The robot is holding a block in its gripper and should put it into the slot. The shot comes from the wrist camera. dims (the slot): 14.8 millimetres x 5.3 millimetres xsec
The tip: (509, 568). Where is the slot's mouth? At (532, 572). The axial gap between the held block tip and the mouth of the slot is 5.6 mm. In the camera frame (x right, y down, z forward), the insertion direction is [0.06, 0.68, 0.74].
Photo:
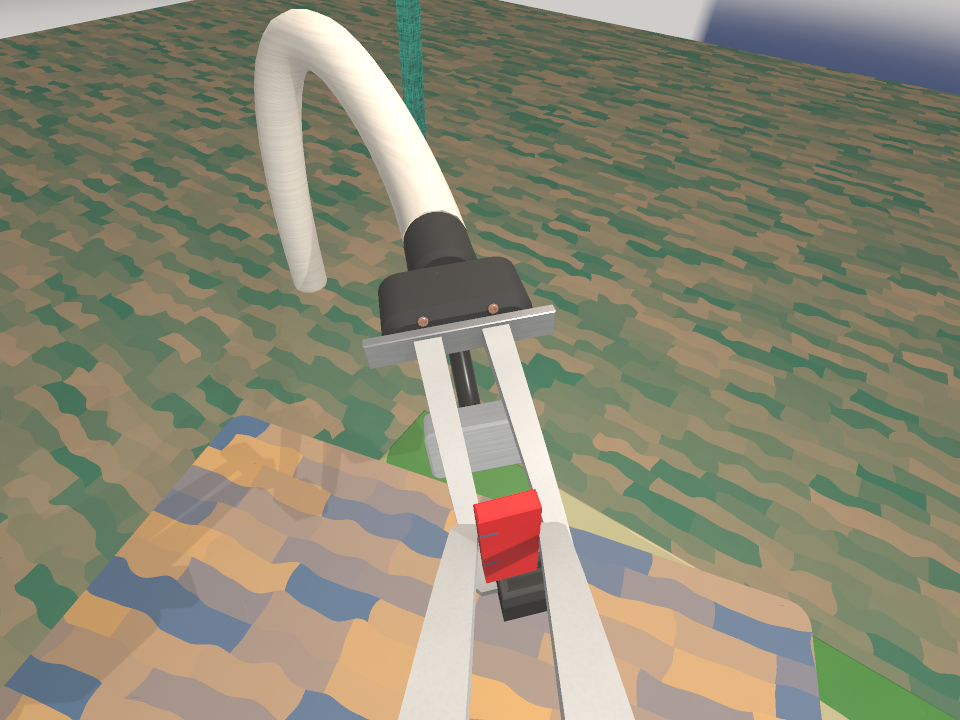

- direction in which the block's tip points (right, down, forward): [0.06, 0.68, 0.74]
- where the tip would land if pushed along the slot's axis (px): (509, 576)
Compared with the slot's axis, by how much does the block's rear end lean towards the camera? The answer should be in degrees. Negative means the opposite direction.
0
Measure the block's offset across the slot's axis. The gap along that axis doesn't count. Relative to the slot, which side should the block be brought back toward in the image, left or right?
Right
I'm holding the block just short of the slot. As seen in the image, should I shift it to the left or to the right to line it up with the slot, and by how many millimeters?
To the right, 6 mm
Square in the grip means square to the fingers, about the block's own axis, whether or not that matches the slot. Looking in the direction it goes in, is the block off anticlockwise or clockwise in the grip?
anticlockwise
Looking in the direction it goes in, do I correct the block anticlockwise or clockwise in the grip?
clockwise
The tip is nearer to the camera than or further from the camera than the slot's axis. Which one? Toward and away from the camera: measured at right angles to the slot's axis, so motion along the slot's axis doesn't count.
nearer
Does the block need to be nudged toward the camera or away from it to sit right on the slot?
Away from it
